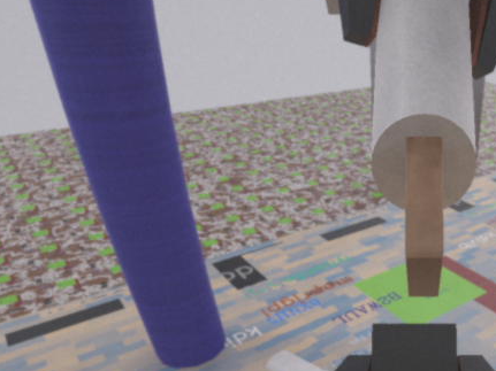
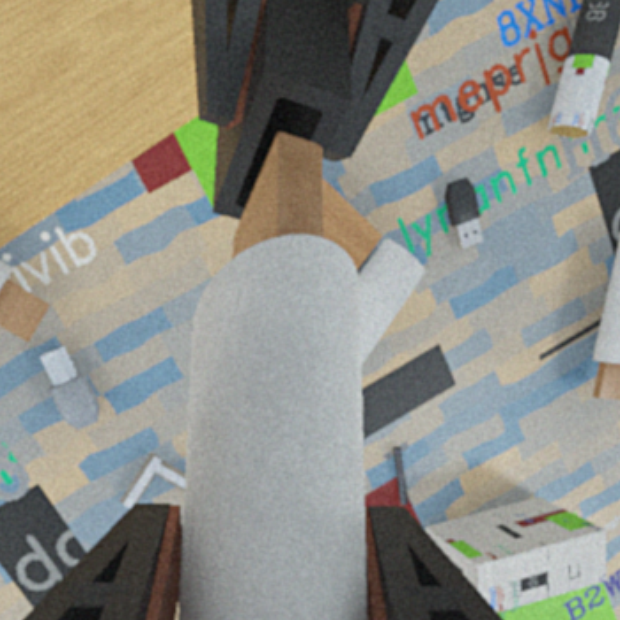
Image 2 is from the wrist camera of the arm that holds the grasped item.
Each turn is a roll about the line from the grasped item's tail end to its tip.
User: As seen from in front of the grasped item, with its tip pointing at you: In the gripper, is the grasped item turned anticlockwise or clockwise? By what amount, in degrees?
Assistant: Anticlockwise, 19.7°
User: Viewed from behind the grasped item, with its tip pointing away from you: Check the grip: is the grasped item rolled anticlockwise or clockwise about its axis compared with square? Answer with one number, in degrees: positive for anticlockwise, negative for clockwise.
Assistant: -19.7
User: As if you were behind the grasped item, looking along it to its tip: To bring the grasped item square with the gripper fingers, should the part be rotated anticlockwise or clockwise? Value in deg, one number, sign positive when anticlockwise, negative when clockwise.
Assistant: 19.7
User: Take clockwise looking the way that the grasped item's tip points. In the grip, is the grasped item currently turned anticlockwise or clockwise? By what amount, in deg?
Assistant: Clockwise, 19.7°
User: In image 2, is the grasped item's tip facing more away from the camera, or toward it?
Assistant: Away
